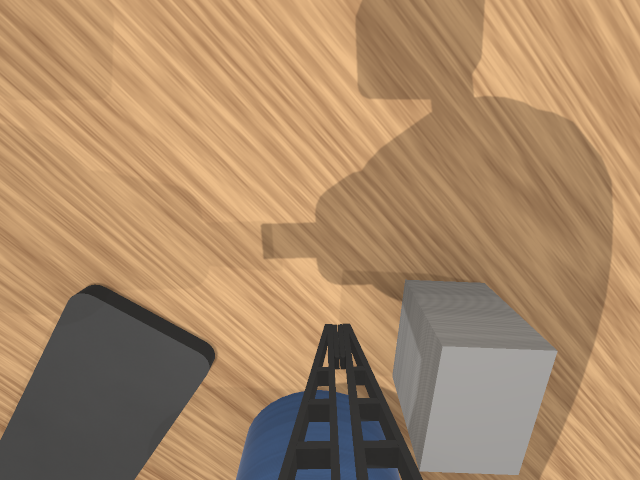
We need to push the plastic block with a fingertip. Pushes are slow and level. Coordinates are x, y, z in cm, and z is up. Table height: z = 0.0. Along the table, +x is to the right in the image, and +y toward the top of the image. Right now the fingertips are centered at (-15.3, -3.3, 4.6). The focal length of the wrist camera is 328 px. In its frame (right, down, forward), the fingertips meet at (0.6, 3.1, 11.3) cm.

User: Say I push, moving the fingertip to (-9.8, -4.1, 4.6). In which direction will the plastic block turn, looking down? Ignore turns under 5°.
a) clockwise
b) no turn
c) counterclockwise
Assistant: a

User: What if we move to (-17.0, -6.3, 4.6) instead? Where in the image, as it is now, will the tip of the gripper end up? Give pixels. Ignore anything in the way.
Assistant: (289, 400)

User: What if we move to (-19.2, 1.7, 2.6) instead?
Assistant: (227, 175)

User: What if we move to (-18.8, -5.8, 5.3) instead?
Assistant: (237, 401)

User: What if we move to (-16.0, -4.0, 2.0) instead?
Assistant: (317, 309)

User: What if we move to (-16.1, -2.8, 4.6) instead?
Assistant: (315, 318)

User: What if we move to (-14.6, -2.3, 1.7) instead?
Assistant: (351, 268)
